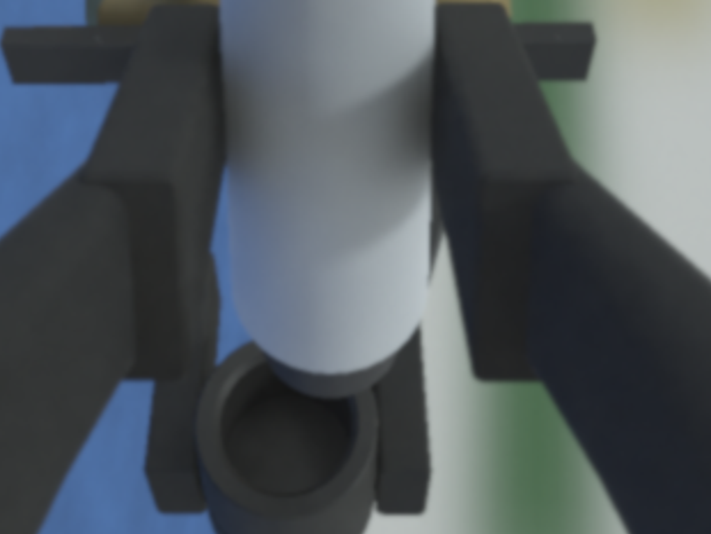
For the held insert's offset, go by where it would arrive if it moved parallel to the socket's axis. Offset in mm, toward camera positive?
-1.1 mm
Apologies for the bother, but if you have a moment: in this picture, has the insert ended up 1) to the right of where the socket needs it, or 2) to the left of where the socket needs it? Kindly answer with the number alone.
1
